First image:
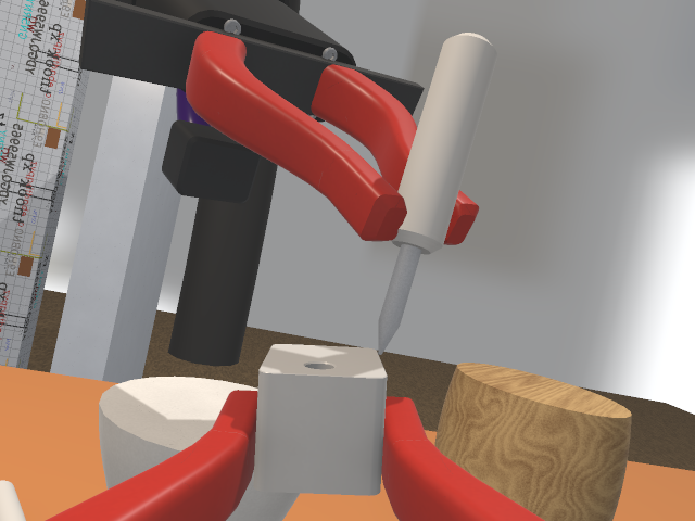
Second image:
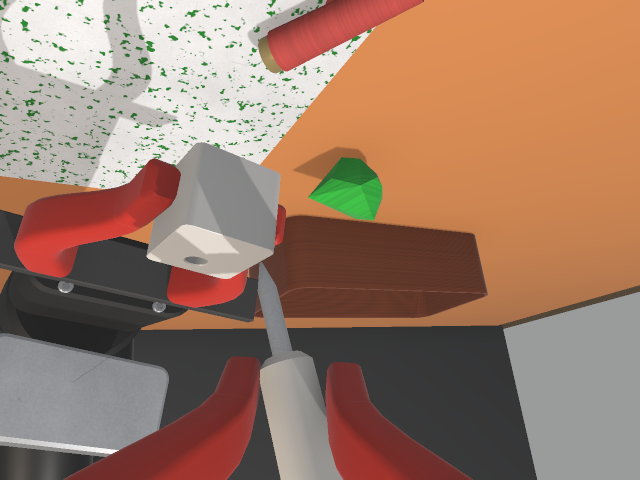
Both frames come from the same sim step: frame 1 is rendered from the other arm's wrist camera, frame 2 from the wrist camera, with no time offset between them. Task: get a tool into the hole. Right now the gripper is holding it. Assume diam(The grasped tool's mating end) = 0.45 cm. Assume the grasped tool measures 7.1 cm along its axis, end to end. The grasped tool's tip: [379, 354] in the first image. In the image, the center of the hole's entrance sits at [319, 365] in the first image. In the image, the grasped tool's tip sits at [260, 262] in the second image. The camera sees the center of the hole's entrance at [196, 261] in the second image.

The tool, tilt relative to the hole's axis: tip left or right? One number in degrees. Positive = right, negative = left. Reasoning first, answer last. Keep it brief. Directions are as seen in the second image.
Tip at [260, 262]
30 mm back along its center line: [290, 387]
If it were straight, that would be at [247, 392]
The difference has a component of 41.5 px right
At about 4.63 px/mm, that's 41.5 / 4.63 = 9.0 mm
Its rear end leans asin(9.0 / 30) = 17° that way, so its tip points left
Answer: -17
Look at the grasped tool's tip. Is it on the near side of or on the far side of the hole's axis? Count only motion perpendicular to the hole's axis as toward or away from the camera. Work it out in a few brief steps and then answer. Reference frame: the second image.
The second image: tip at [260, 262], hole at [196, 261]
The first image: tip at [379, 354], hole at [319, 365]
Let g be the gap along the axis, d the offset away from the second image's camera, and s the offset to the right in the second image
s ≈ 15.3 mm
In the second image it looks -1.8 mm out along the axis: 0.93 g + 0.35 d - 0.02 s = -1.8
In the first image it looks 2.7 mm out along the axis: 0.97 g - 0.21 d + 0.09 s = 2.7
Solving: g = 0.3 mm, d = -5.0 mm
Answer: near side
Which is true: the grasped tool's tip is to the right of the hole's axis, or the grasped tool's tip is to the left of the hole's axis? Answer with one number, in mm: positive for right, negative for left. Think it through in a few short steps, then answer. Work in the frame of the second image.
Tip at [260, 262], hole at [196, 261]
Gap along the axis ≈ 0.3 mm
Pushed straight in, it lands at [261, 261]
Its miss has a component of 64.2 px right
Scale that way ≈ 4.2 px/mm
Offset = 64.2 / 4.2 = 15.3 mm
Answer: 15.3
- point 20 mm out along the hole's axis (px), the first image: [325, 257]
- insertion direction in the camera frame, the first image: [-0.05, 1.00, 0.04]
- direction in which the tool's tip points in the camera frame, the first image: [-0.30, 0.94, -0.14]
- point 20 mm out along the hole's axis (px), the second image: [183, 343]
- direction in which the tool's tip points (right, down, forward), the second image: [-0.26, -0.88, 0.39]
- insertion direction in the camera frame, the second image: [0.05, -0.91, 0.42]
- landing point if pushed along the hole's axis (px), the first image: [379, 355]
